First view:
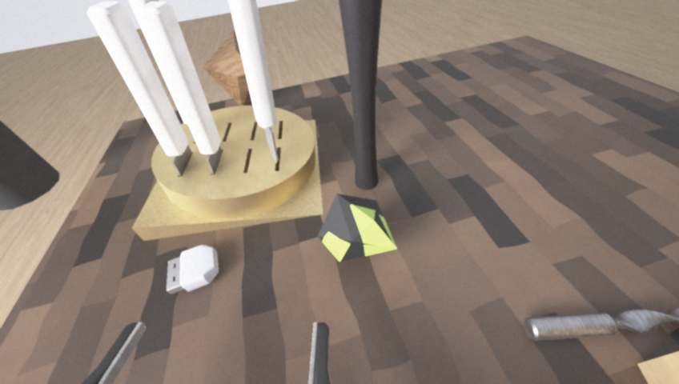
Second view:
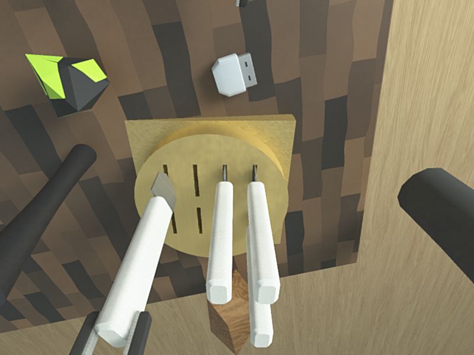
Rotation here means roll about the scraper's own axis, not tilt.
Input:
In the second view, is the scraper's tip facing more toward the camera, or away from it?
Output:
away
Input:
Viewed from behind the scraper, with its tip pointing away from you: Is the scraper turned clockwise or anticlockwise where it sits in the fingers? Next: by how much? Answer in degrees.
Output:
19 deg anticlockwise
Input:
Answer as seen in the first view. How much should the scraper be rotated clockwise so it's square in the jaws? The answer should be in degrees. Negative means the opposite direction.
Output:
19
